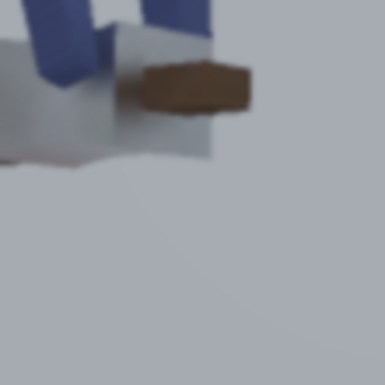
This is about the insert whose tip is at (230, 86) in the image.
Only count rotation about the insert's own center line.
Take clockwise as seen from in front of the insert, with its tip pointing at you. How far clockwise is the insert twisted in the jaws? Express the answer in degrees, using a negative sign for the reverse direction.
-12
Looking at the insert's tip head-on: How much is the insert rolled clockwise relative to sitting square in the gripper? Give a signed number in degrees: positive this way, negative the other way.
-12
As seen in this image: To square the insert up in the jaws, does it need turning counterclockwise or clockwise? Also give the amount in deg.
clockwise, 12°
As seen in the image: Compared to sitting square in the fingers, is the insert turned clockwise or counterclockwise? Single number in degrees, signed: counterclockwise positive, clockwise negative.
12
